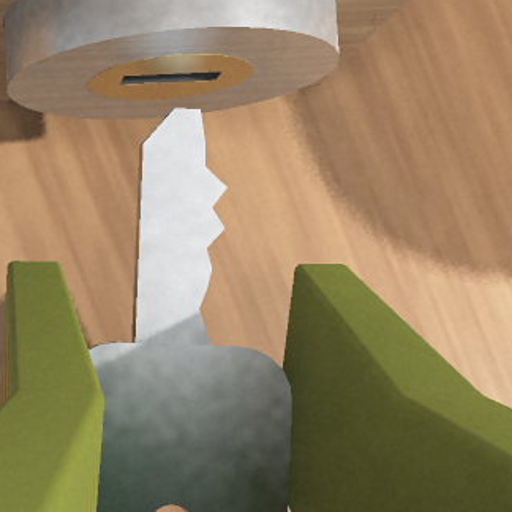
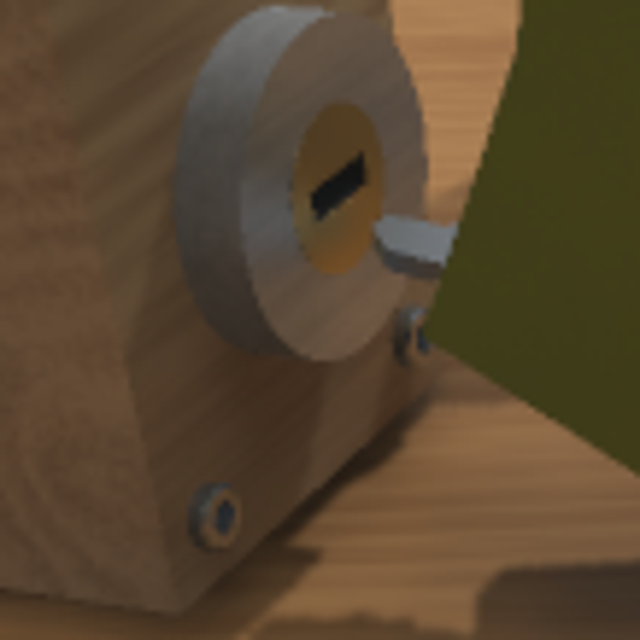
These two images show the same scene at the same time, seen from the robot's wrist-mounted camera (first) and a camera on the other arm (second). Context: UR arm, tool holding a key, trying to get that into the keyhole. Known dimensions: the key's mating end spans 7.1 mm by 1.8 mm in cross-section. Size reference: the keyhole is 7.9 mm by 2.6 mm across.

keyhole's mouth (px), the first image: [170, 77]
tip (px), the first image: [185, 110]
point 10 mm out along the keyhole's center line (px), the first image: [178, 199]
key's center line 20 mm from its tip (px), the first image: [175, 349]
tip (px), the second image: [380, 231]
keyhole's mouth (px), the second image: [338, 187]
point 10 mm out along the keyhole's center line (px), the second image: [456, 199]
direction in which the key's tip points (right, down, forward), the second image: [-0.90, -0.26, 0.34]
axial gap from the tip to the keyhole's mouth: 1.6 mm
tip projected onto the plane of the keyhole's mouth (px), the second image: [361, 229]
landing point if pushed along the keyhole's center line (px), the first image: [184, 91]

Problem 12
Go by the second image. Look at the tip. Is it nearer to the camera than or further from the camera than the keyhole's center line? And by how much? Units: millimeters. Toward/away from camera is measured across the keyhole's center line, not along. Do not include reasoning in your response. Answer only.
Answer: further, 3.8 mm

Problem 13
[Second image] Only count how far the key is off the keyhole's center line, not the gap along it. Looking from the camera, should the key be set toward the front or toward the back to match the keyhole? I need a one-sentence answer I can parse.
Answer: It should be set toward the front.

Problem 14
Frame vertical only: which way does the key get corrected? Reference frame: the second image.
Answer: Toward the top

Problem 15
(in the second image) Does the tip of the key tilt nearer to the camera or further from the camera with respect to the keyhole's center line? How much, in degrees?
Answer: further, 1 deg

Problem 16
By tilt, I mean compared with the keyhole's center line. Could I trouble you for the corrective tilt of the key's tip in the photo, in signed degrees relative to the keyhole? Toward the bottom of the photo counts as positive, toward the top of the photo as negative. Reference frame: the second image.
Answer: +8°

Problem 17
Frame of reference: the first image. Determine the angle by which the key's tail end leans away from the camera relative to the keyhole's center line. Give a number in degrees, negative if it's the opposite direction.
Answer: 6

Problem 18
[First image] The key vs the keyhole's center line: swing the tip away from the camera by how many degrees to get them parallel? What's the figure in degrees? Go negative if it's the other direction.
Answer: 6
